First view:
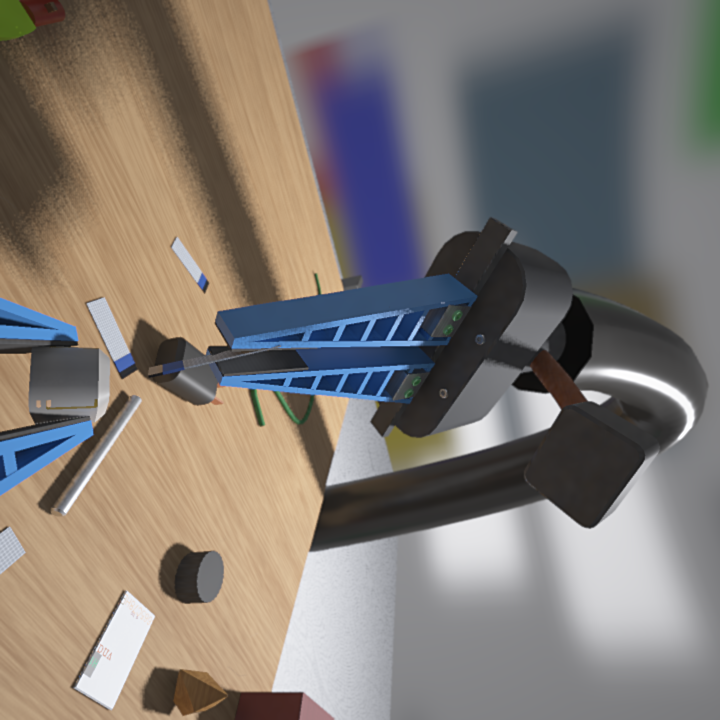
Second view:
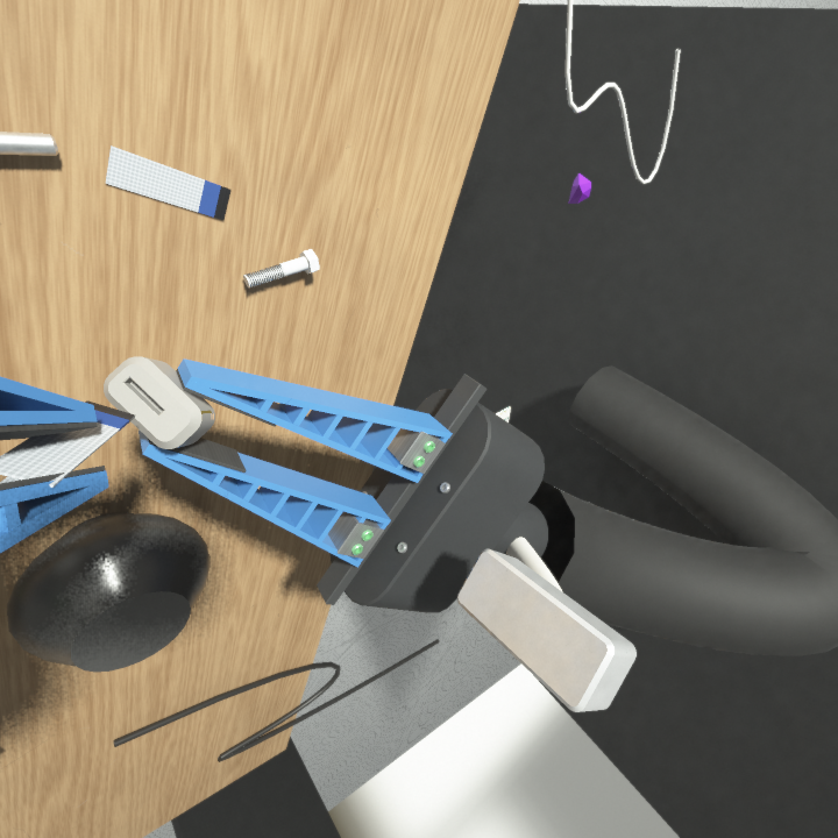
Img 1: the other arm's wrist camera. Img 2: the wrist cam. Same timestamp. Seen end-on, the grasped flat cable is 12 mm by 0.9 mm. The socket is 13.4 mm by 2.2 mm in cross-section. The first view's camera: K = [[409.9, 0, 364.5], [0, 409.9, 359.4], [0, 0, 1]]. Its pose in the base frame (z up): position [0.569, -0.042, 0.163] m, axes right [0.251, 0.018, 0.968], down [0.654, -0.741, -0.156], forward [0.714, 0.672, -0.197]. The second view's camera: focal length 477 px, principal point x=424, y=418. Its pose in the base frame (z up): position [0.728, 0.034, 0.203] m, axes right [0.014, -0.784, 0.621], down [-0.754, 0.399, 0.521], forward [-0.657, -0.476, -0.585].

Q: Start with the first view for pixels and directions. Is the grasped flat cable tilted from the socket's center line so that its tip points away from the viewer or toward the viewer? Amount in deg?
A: Away, 12 degrees

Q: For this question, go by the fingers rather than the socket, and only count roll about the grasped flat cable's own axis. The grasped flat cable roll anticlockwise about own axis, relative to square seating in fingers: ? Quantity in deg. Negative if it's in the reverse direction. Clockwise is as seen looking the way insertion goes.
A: -30

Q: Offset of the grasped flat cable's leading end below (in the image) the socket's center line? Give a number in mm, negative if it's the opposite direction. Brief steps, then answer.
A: Tip at x=148, y=372, socket at x=106, y=389
Gap along the axis ≈ 11.0 mm
Pushed straight in, it lands at x=106, y=372
Its miss has a component of 17.4 px toward the top of the picture
Scale that way ≈ 3.46 px/mm
Offset = 17.4 / 3.46 = 5.0 mm
Answer: -5.0

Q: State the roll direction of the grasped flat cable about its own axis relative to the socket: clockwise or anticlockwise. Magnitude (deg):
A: Anticlockwise, 25 degrees

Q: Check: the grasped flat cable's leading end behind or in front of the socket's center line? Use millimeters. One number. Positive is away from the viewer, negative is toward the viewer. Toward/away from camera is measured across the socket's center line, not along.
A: 1.1

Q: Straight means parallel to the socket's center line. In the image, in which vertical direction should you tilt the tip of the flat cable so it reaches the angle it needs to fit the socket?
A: Up

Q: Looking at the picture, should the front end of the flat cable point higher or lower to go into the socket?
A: higher
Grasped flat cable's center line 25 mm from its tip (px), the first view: x=231, y=353
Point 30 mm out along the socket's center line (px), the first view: x=213, y=388
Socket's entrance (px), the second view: x=143, y=396
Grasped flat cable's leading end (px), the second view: x=111, y=409
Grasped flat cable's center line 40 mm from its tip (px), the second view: x=18, y=477
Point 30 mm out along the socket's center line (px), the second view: x=85, y=394
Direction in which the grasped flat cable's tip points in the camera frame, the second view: [-0.16, -0.35, 0.92]
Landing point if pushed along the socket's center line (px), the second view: x=130, y=408

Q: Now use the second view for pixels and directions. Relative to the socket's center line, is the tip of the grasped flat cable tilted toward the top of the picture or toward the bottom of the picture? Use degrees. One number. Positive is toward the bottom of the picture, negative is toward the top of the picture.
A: -19

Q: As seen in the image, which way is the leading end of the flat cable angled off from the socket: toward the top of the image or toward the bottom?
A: top
